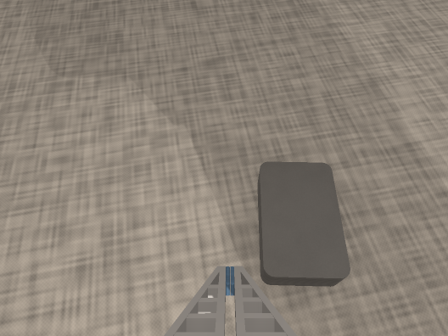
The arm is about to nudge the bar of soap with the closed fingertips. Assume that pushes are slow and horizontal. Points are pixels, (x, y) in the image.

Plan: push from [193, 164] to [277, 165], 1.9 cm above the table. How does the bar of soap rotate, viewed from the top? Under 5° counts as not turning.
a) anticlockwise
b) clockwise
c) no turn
b
